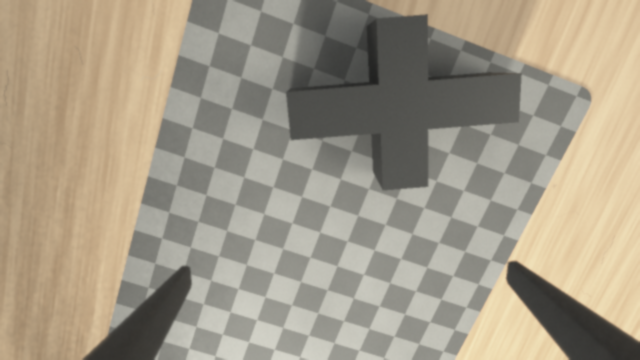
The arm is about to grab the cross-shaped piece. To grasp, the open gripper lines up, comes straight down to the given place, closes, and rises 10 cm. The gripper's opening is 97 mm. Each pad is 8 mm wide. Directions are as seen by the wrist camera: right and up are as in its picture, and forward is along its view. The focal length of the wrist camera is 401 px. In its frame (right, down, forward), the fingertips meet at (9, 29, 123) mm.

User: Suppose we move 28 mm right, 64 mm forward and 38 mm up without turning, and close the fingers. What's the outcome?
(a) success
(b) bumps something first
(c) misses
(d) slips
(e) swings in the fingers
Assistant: a

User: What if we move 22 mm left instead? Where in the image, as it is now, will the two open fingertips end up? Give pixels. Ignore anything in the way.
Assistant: (119, 275) and (435, 270)

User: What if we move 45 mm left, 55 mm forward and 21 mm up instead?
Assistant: (128, 198) and (347, 195)

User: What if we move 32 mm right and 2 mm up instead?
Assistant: (297, 268) and (611, 263)

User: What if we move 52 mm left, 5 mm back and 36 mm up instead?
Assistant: (11, 158) and (340, 154)

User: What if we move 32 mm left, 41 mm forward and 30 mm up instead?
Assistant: (144, 177) and (381, 174)

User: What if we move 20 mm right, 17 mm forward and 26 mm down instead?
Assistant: (264, 337) and (540, 332)

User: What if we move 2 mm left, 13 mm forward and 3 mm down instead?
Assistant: (198, 276) and (483, 272)

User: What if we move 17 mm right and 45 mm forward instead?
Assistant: (266, 249) and (496, 246)
